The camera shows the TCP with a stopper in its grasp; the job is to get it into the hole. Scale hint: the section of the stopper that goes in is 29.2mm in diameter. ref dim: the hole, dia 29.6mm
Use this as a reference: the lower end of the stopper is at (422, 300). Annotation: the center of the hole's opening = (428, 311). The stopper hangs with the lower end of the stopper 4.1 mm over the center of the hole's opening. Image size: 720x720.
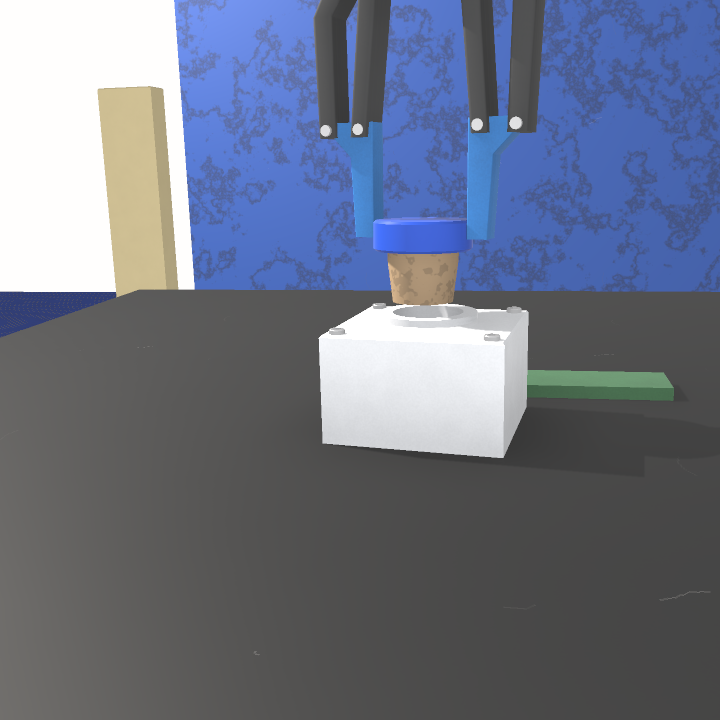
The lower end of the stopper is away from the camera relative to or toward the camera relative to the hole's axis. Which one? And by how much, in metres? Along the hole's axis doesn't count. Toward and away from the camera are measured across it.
Hard to tell from this view: somewhere between 0.005 m toward and 0.005 m away. I'd look again from closer, or from another side.
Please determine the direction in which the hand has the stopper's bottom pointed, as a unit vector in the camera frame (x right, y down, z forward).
[0.01, 0.98, 0.21]
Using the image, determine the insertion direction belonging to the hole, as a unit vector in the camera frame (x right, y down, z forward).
[0.03, 0.97, 0.23]
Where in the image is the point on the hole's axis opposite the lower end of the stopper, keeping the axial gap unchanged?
(428, 301)
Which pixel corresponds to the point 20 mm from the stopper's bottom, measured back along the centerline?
(422, 253)
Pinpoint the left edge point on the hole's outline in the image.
(392, 311)
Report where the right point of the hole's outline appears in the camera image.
(463, 311)
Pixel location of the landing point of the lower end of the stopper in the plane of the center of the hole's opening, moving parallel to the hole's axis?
(422, 310)
